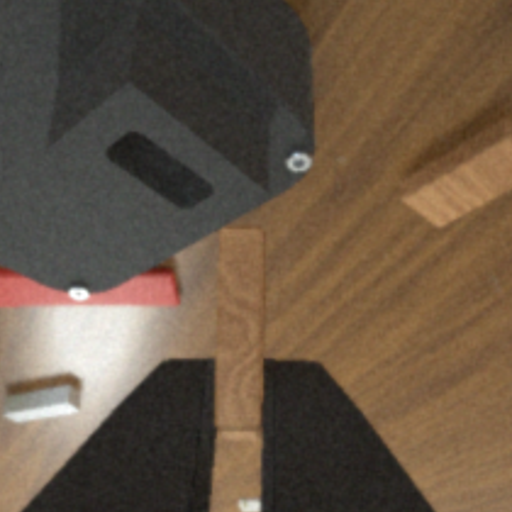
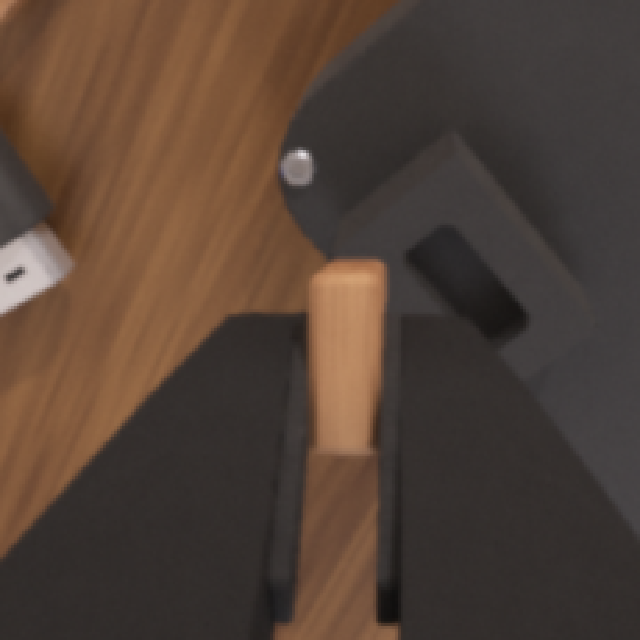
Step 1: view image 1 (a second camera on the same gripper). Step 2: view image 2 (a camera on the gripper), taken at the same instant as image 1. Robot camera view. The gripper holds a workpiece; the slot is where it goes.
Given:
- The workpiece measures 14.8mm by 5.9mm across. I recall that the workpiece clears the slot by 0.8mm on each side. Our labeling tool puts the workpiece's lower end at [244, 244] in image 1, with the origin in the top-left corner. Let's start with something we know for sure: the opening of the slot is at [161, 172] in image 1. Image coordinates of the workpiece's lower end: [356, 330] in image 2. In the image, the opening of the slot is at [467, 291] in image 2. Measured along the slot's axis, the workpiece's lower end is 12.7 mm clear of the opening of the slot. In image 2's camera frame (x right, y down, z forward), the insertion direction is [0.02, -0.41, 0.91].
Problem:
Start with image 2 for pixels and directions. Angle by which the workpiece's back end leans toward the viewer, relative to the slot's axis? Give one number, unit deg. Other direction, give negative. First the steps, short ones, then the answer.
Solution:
If it were straight, the workpiece would be seen about 23° from end-on
It's seen about 7° from end-on
Its back end leans 23 - 7 = 16° toward the viewer, so its tip points away from the viewer
Final answer: 16
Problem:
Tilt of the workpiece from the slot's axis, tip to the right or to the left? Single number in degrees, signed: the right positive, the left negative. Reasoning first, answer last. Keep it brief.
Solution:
Tip at [356, 330]
20 mm back along its center line: [348, 355]
If it were straight, that would be at [344, 417]
The difference has a component of 4.3 px to the right
At about 11.37 px/mm, that's 4.3 / 11.37 = 0.4 mm
Its back end leans asin(0.4 / 20) = 1° that way, so its tip points to the left
Final answer: -1
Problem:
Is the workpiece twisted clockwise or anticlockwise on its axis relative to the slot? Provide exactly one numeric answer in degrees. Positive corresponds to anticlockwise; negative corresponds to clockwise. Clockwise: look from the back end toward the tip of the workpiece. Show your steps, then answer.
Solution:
Across its tip, its midline runs from [335, 330] to [377, 330]
Matched to the slot, that would run from [340, 343] to [372, 316]
So it's rolled about 41° clockwise
Final answer: -41
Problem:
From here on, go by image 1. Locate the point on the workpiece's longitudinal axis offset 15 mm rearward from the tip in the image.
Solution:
[242, 350]
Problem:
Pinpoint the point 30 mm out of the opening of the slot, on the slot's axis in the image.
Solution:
[145, 354]
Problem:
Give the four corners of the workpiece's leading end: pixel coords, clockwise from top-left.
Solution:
[225, 225], [259, 225], [261, 260], [230, 260]
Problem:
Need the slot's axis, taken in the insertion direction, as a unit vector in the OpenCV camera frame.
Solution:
[0.00, -0.91, 0.42]
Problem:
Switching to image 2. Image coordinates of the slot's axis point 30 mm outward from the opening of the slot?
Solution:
[481, 407]
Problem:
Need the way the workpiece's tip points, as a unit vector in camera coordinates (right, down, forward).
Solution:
[0.00, -0.14, 0.99]
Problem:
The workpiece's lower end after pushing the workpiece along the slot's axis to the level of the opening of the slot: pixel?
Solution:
[361, 288]
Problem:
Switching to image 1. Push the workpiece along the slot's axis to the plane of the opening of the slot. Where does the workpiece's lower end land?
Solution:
[245, 173]
